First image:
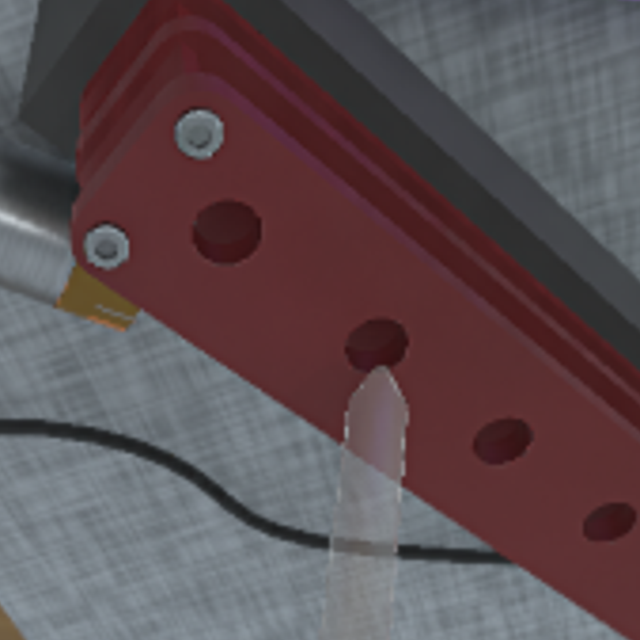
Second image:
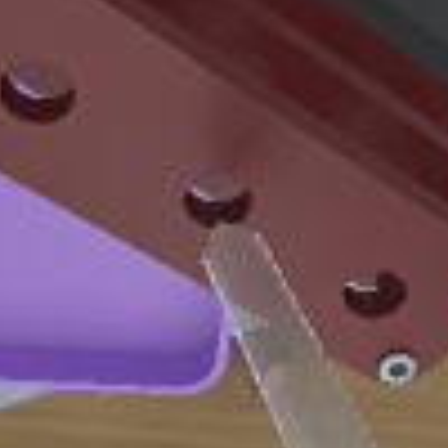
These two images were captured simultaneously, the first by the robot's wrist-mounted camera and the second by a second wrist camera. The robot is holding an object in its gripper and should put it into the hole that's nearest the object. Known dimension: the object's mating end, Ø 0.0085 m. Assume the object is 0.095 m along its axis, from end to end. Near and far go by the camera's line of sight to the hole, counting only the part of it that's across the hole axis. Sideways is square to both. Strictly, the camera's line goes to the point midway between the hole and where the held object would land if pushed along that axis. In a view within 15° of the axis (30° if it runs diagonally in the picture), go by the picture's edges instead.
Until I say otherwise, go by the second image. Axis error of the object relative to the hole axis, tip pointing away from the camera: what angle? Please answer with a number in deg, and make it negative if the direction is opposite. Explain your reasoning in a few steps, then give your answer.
Tip at [222, 229]
30 mm back along its center line: [278, 342]
If it were straight, that would be at [223, 384]
The difference has a component of 33.7 px towards the camera
At about 5.96 px/mm, that's 33.7 / 5.96 = 5.7 mm
Its back end leans asin(5.7 / 30) = 11° that way, so its tip points away from the camera
Answer: 11

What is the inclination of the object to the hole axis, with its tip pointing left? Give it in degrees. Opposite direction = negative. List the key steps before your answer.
Tip at [222, 229]
30 mm back along its center line: [278, 342]
If it were straight, that would be at [223, 384]
The difference has a component of 54.4 px right
At about 8.33 px/mm, that's 54.4 / 8.33 = 6.5 mm
Its back end leans asin(6.5 / 30) = 13° that way, so its tip points left
Answer: 13
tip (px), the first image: [381, 370]
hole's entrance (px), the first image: [377, 347]
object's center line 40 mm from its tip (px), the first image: [359, 594]
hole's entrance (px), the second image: [218, 201]
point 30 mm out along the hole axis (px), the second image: [219, 347]
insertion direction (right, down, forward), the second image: [-0.07, -0.60, 0.79]
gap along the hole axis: 6.3 mm
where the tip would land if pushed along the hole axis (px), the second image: [221, 201]
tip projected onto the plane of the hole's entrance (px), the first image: [373, 347]
